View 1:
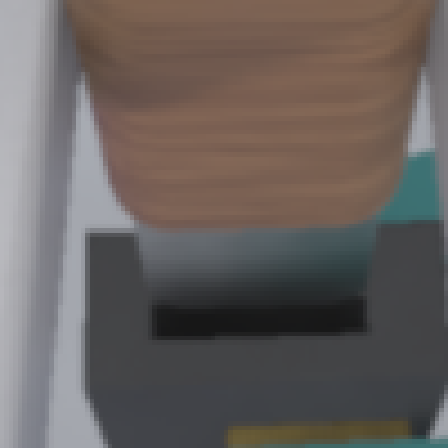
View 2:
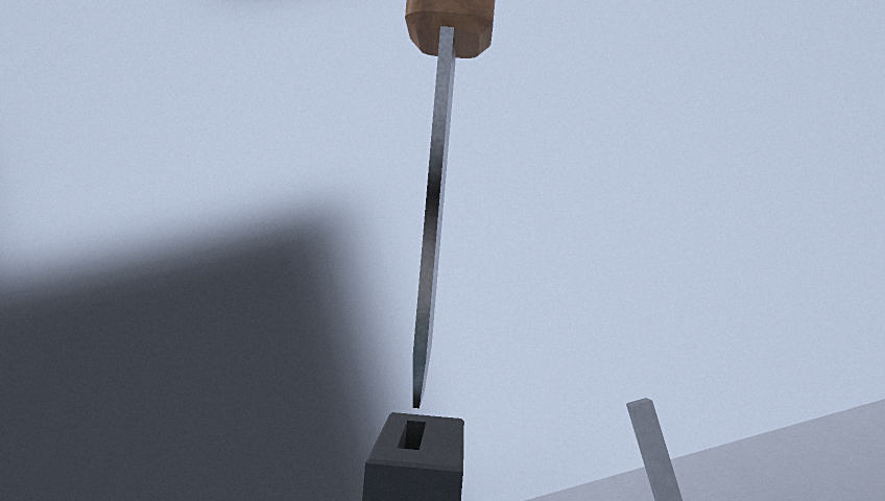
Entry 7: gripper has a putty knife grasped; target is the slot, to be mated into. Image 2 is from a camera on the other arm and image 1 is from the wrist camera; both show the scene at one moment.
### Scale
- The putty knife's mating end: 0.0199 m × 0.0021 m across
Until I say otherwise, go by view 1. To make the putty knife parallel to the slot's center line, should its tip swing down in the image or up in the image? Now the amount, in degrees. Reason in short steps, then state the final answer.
Tip at (258, 300)
50 mm back along its center line: (255, 163)
If it were straight, that would be at (257, 164)
The difference has a component of 0.1 px up in the image
At about 13.87 px/mm, that's 0.1 / 13.87 = 0.0 mm
Its back end leans asin(0.0 / 50) = 0° that way
So: 0°
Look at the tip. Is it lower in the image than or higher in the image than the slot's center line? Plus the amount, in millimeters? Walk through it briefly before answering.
Tip at (258, 300), slot at (259, 318)
Gap along the axis ≈ 5.6 mm
Pushed straight in, it lands at (258, 312)
Its miss has a component of 6.0 px up in the image
Scale that way ≈ 11.35 px/mm
Offset = 6.0 / 11.35 = 0.5 mm
So: 0.5 mm higher
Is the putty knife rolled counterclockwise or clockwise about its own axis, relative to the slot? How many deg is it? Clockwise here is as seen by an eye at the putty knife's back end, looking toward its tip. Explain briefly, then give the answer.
Across its tip, its midline runs from (183, 303) to (333, 297)
Matched to the slot, that would run from (183, 303) to (333, 297)
So it's rolled about 0°
So: 0°
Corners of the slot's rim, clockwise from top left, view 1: (150, 302), (366, 295), (369, 333), (150, 341)
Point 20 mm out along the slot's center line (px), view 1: (259, 273)
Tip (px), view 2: (418, 400)
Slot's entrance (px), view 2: (412, 434)
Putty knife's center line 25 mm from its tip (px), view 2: (431, 248)
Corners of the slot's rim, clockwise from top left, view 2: (407, 420), (426, 421), (419, 450), (396, 448)
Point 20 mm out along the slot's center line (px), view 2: (422, 312)
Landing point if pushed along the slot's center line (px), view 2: (415, 434)
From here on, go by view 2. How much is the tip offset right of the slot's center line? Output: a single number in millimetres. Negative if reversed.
0.5
